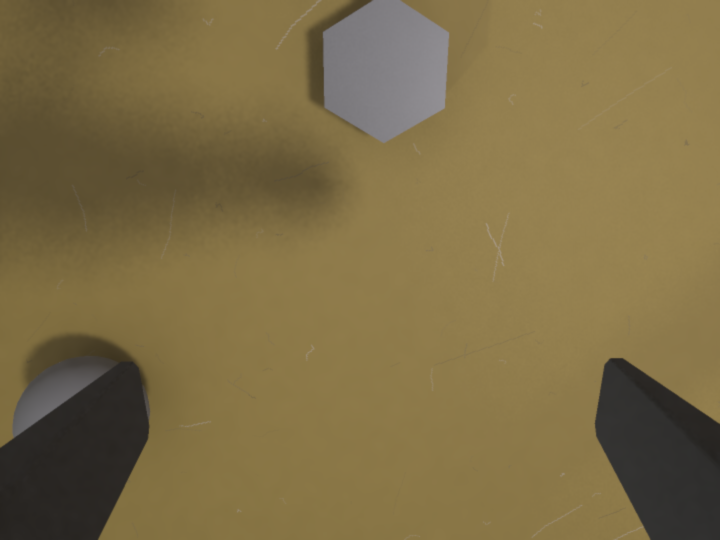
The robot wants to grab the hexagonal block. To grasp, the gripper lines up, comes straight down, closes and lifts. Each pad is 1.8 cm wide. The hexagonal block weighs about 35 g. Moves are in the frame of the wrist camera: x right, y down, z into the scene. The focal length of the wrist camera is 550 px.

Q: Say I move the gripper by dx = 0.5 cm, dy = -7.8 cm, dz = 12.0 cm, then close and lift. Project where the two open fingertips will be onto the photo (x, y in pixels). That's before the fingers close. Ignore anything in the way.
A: [268, 143] and [483, 140]

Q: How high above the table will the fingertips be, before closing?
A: 0.9 cm

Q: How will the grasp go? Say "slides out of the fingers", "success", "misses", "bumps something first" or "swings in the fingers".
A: slides out of the fingers
